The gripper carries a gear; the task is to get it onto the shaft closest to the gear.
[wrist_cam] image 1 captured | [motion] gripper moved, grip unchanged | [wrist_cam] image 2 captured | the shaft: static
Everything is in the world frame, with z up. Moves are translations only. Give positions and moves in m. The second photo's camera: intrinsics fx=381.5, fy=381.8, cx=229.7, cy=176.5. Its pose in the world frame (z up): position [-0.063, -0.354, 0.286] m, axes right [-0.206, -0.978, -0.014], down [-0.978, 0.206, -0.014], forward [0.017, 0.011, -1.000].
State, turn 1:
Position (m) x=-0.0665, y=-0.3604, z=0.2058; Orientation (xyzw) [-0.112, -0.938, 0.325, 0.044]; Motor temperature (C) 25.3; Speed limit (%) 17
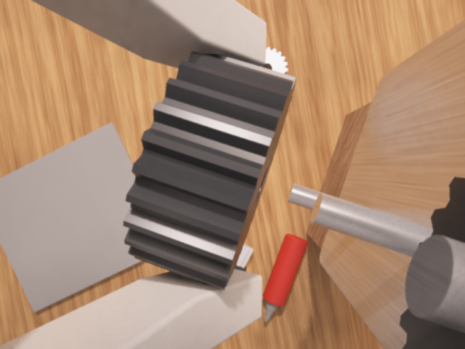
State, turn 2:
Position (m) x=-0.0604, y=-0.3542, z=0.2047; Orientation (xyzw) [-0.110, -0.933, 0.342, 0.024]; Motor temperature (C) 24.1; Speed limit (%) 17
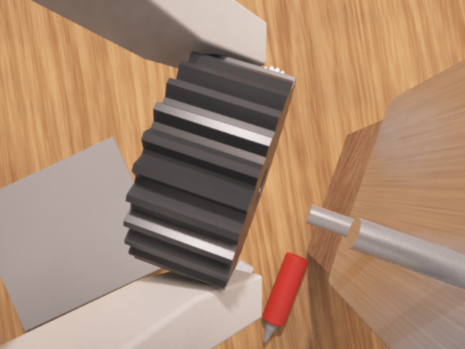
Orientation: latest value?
[-0.110, -0.933, 0.342, 0.024]
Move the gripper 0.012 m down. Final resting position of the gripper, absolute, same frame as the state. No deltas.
x=-0.0604, y=-0.3542, z=0.1927
